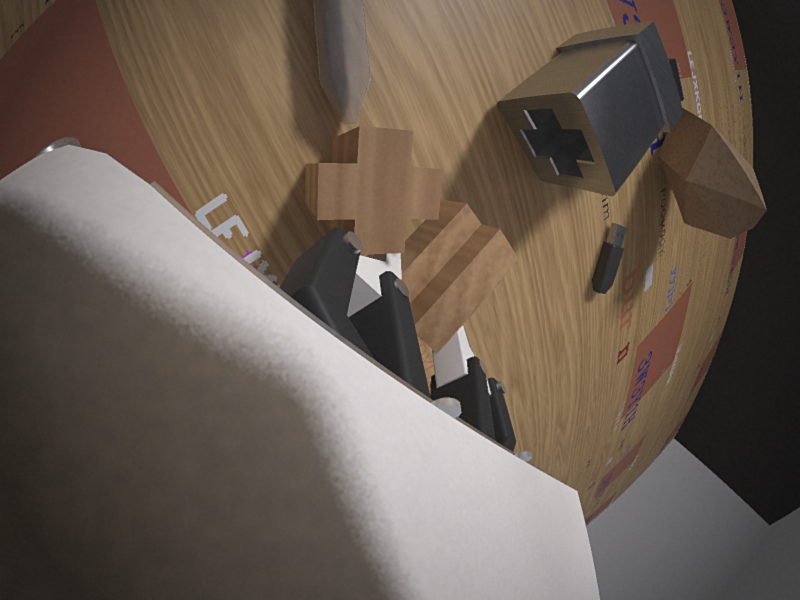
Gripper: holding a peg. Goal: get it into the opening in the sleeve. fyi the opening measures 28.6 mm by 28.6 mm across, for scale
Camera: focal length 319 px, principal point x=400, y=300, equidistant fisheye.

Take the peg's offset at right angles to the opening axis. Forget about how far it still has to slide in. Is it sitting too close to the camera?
No
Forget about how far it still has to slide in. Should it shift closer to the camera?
Yes
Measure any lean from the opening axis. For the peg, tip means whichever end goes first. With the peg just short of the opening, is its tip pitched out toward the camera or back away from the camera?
Back away from the camera
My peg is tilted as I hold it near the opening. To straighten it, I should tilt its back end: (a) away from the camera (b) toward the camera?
a
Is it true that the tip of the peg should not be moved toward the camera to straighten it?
No
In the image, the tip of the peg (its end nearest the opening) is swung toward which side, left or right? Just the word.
left
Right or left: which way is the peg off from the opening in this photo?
It's off to the right.
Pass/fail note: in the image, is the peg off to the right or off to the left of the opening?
Off to the right
